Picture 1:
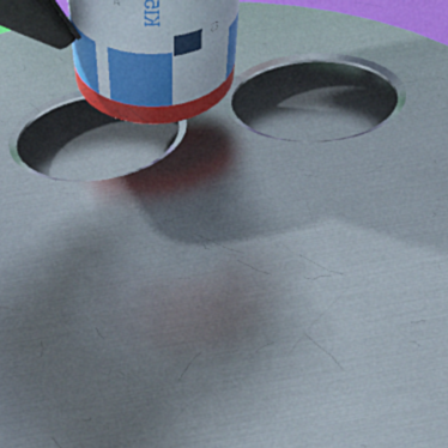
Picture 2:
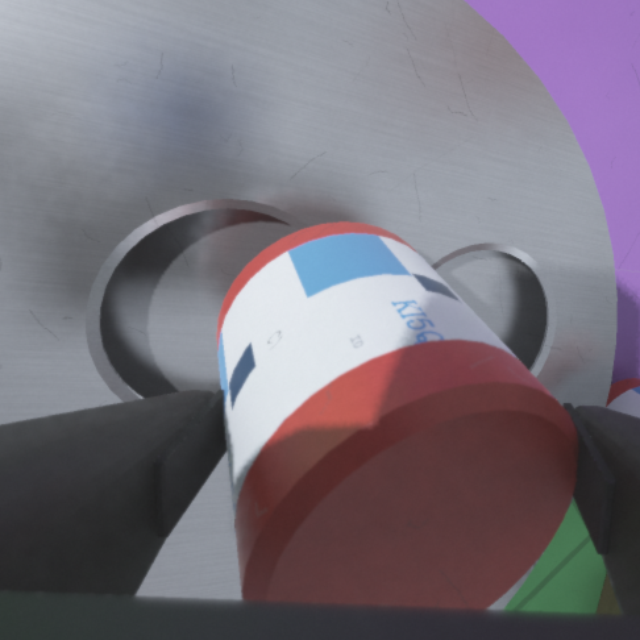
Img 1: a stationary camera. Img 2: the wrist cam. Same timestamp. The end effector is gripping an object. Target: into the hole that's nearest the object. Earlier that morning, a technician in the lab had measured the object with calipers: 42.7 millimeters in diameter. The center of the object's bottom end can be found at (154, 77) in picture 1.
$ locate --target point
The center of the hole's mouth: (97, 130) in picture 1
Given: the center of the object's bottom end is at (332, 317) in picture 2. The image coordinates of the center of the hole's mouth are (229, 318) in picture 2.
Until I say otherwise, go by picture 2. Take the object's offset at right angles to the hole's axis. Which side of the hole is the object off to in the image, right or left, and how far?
Right, 18.2 mm
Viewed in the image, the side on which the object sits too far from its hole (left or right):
Right
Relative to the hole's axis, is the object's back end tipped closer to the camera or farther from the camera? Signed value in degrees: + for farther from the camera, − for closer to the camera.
11.1
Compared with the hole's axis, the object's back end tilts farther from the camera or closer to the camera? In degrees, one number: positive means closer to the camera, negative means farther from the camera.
-11.1
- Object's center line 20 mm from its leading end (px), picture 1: (153, 13)
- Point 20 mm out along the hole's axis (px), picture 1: (85, 63)
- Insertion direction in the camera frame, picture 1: [0.11, 0.75, 0.65]
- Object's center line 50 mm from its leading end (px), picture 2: (440, 545)
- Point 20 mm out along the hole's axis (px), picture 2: (235, 360)
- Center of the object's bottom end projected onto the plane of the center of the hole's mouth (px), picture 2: (321, 301)
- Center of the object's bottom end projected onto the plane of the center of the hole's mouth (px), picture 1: (158, 110)
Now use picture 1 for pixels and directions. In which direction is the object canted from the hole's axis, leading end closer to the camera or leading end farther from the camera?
Farther
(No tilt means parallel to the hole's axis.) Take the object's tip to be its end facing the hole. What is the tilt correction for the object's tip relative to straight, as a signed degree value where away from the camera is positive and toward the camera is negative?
-10.6°
